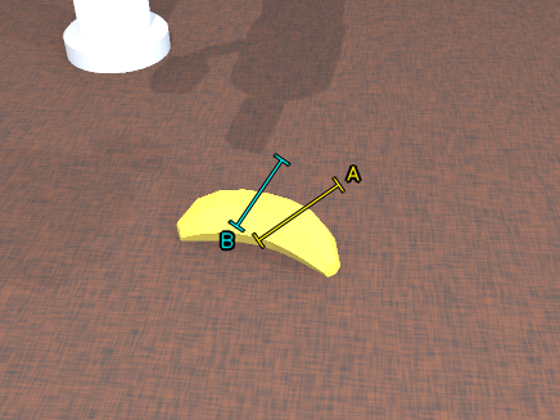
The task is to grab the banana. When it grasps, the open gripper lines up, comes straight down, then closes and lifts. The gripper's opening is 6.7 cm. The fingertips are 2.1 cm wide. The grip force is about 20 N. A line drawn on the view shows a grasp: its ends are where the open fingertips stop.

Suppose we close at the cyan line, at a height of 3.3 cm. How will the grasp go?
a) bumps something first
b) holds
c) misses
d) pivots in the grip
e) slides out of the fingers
c
